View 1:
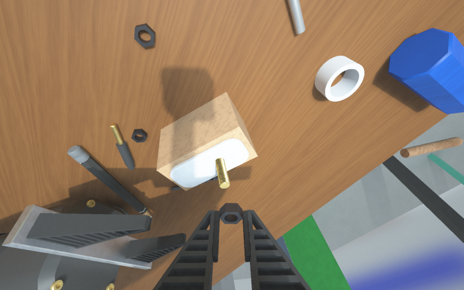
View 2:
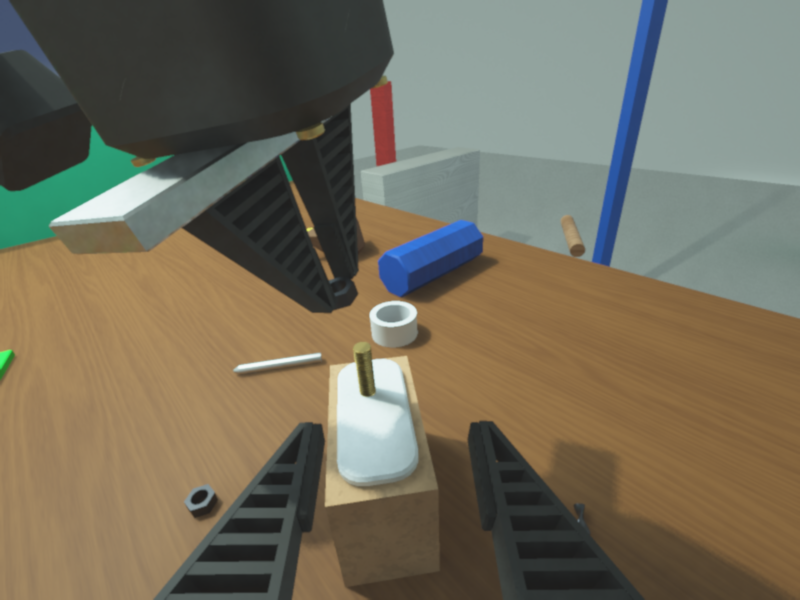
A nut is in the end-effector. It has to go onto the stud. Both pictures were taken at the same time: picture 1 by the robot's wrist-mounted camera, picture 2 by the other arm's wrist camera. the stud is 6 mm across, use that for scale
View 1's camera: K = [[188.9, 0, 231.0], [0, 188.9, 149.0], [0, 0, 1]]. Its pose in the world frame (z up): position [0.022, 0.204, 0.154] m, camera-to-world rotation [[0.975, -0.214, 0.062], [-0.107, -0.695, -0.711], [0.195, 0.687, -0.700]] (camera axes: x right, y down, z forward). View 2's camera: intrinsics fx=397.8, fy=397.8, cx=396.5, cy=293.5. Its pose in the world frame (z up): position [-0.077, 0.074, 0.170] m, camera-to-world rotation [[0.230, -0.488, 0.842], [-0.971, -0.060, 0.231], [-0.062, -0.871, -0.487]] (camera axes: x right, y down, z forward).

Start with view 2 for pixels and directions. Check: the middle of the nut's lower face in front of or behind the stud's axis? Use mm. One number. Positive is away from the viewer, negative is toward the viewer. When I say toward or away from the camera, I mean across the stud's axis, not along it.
3

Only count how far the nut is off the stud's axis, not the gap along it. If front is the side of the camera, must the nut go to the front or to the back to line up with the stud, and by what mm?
To the front, 3 mm.

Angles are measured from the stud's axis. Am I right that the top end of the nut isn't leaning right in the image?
Yes

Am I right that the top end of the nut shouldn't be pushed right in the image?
No

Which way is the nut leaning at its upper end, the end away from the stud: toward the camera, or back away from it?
Toward the camera

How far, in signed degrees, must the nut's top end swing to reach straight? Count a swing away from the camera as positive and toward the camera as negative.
+6°

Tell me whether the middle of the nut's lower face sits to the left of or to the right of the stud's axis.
left
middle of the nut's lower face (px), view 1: (231,208)
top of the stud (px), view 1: (224,185)
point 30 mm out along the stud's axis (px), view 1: (236,240)
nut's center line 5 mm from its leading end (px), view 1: (231,218)
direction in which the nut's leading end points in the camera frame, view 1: [-0.01, -0.61, 0.79]
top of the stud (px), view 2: (361,346)
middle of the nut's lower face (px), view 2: (341,299)
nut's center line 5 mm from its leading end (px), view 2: (336,286)
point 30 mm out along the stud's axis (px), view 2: (351,263)
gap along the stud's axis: 17 mm
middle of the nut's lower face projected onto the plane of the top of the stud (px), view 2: (348,344)
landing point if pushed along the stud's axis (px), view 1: (225,180)
